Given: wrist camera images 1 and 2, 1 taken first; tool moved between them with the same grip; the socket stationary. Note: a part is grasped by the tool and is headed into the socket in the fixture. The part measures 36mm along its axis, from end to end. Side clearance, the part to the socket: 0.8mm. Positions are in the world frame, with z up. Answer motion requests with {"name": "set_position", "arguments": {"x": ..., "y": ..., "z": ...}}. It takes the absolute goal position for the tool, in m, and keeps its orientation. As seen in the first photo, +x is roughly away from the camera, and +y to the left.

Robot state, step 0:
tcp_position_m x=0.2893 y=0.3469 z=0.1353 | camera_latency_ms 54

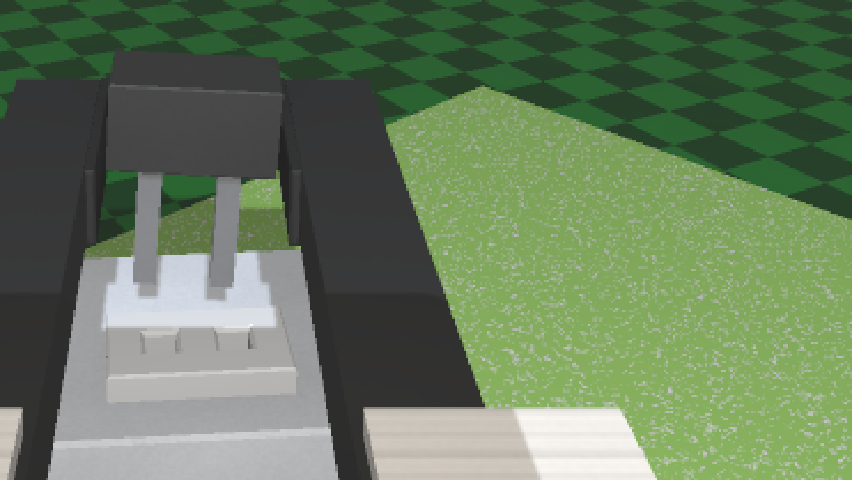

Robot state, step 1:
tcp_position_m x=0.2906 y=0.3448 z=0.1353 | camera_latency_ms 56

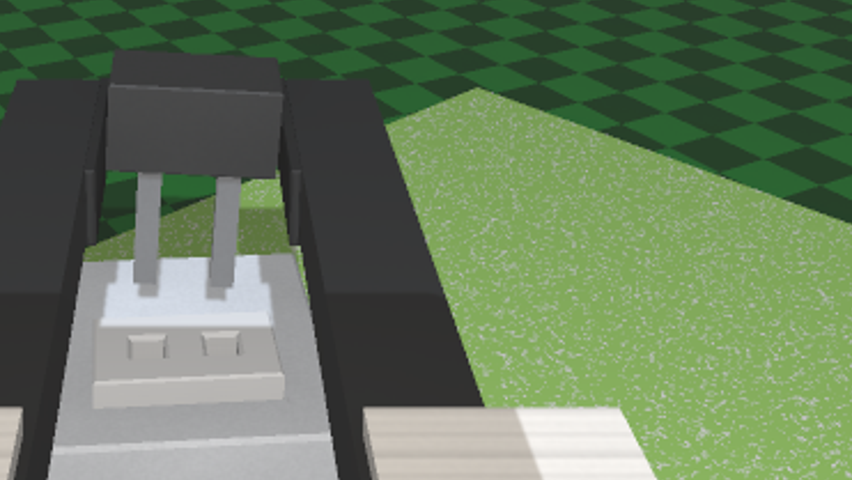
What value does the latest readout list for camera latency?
56 ms

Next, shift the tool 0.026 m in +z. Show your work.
Now at x=0.2906 y=0.3448 z=0.1353
Move by x=0.0000 y=0.0000 z=0.0260
x: 0.2906 + 0.0000 = 0.2906
y: 0.3448 + 0.0000 = 0.3448
z: 0.1353 + 0.0260 = 0.1613
Answer: {"name": "set_position", "arguments": {"x": 0.2906, "y": 0.3448, "z": 0.1613}}

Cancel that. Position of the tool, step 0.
x=0.2893 y=0.3469 z=0.1353
